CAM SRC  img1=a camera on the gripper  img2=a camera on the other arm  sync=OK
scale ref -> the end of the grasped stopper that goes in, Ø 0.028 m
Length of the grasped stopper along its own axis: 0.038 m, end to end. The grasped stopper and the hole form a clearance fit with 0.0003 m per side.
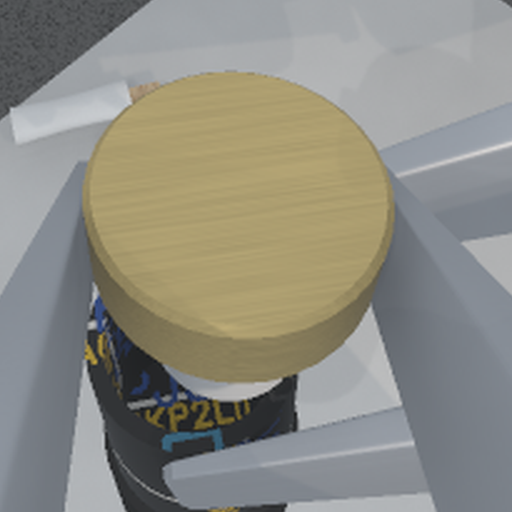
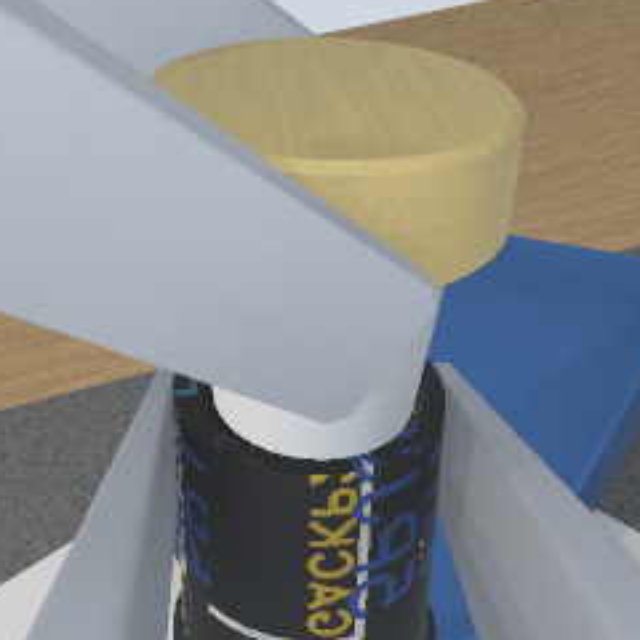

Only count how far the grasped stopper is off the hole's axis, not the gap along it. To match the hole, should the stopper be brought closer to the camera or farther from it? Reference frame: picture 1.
Closer
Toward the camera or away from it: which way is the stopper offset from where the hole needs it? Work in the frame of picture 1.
Away
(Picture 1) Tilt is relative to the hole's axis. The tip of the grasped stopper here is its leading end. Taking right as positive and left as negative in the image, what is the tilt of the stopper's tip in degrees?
-3°
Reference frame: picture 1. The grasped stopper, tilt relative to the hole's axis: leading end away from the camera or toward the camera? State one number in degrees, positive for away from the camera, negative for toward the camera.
-1
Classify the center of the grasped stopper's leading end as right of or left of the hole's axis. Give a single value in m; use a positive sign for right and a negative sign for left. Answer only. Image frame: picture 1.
0.0055
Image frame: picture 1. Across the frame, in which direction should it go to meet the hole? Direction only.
left
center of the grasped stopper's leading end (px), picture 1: (226, 322)
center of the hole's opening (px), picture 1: (192, 336)
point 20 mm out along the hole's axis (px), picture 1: (186, 276)
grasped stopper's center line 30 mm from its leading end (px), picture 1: (234, 217)
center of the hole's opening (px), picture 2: (307, 384)
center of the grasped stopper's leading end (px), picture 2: (312, 389)
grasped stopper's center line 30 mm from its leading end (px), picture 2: (323, 160)
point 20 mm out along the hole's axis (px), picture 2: (310, 241)
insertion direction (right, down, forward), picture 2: [0.01, 0.93, 0.37]
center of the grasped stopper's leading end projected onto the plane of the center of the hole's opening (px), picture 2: (312, 410)
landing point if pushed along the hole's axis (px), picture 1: (226, 330)
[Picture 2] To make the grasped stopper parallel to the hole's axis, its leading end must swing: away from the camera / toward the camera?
toward
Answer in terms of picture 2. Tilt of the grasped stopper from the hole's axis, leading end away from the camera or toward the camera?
away
